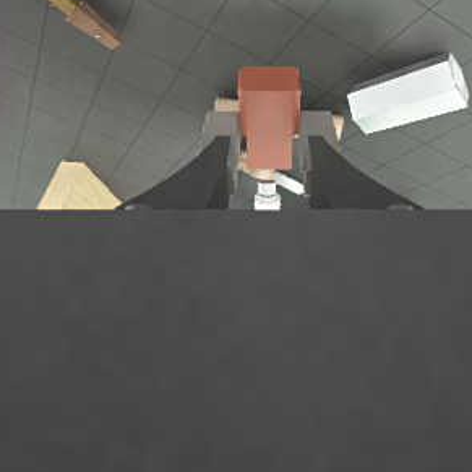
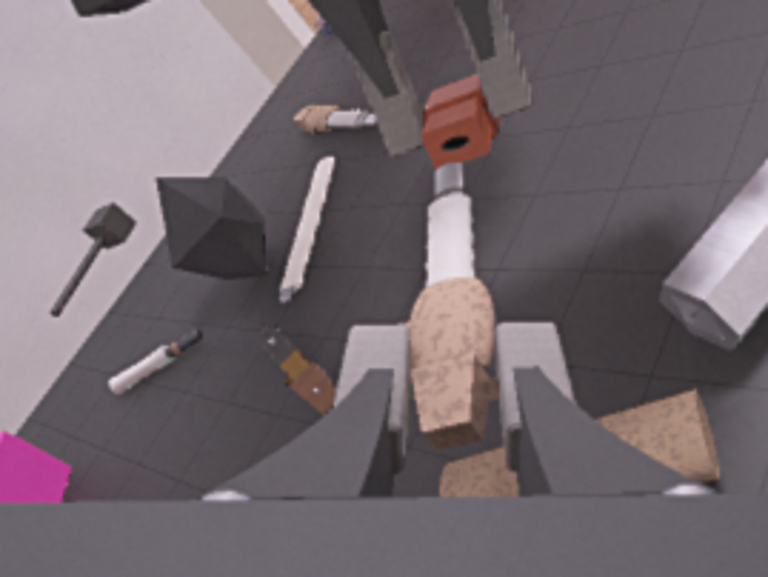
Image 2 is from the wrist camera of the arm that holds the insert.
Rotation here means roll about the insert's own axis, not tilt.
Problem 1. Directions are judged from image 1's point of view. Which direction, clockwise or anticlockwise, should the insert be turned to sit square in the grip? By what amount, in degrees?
22 deg anticlockwise

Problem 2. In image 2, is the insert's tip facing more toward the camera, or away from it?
away

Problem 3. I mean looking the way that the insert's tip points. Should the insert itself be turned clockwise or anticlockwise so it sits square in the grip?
clockwise
